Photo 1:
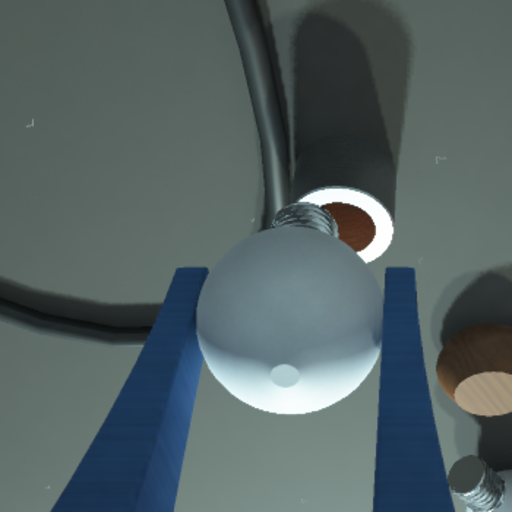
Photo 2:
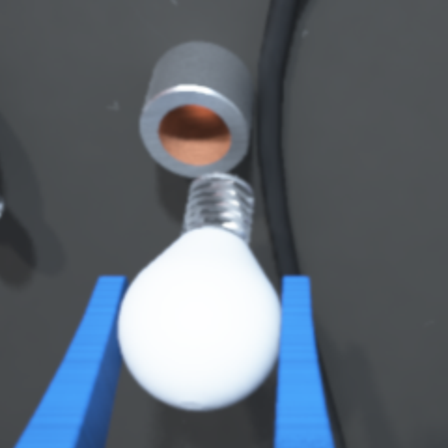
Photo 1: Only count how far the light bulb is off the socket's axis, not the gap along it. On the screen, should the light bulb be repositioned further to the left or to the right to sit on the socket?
It should be repositioned further to the right.

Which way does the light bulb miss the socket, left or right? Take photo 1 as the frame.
left

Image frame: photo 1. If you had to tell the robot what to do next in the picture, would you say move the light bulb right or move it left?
I'd say move it right.

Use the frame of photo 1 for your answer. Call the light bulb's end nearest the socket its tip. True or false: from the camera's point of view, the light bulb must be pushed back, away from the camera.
True

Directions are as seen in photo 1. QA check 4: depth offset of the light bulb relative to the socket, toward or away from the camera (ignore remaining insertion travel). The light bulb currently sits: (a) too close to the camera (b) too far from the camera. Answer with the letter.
a

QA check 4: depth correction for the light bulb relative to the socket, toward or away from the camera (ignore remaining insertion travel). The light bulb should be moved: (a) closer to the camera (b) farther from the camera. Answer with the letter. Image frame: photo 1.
b

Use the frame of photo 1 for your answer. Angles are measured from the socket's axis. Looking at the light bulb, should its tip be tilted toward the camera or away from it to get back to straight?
toward

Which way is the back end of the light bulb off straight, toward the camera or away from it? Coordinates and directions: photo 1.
Toward the camera, by 15.3°.
